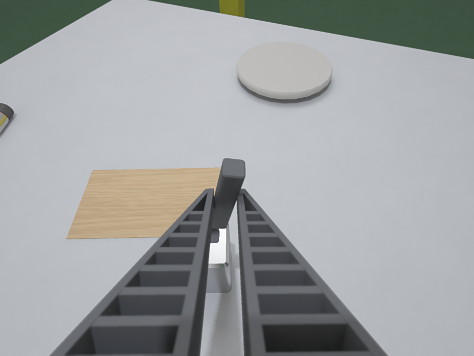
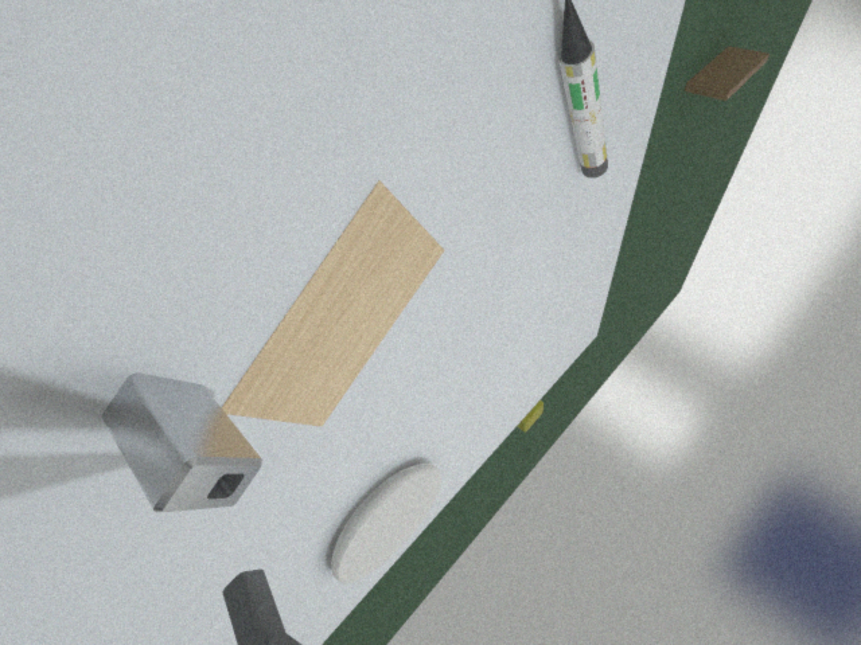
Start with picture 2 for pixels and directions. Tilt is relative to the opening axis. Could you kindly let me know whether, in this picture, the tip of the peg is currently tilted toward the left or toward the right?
The tip is tilted toward the right.
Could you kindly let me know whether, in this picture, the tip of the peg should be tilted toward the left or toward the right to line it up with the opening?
The tip should be tilted toward the left.
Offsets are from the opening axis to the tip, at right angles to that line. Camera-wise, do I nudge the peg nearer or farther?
farther
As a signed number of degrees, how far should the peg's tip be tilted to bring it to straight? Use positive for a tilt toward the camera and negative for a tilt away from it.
-3.5°
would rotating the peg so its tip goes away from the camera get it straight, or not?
yes
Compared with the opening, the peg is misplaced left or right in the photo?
Left
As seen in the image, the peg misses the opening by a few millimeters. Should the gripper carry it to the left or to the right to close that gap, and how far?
To the right, 10.2 mm
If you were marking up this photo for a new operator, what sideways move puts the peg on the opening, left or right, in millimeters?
Right, 10.2 mm
